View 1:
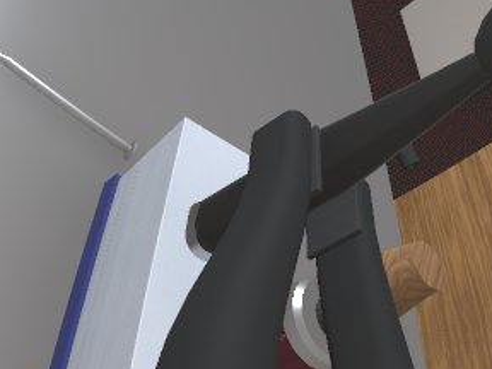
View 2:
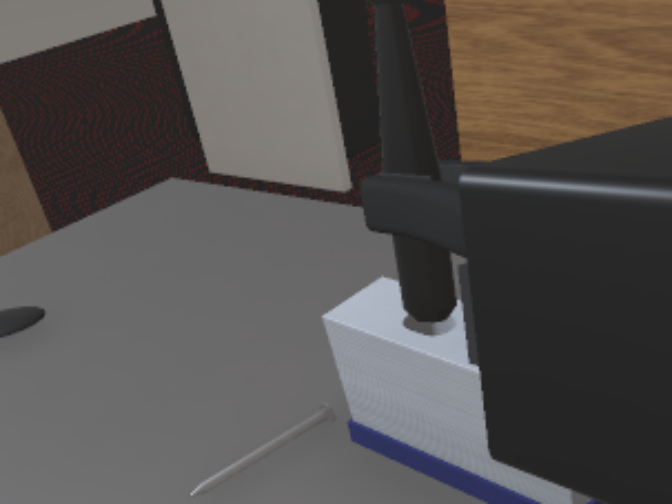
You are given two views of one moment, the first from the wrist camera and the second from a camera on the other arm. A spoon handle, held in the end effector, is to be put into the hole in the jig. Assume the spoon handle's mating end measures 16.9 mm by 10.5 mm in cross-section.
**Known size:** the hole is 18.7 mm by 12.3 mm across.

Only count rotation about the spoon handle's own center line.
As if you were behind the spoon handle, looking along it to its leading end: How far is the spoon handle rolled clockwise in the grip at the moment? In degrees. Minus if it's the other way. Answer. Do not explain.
-23.9
